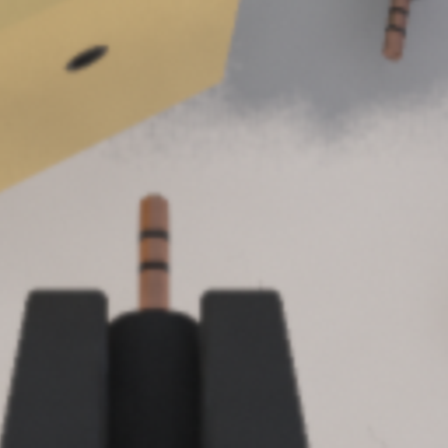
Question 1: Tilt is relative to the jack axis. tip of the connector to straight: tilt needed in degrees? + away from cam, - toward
-14°
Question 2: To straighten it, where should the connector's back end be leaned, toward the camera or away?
It should be leaned away from the camera.
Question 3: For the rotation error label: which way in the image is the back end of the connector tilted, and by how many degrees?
Left, 25°
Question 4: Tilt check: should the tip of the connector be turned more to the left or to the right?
left
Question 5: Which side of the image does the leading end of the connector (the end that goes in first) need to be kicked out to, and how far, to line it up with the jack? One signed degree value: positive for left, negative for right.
25°
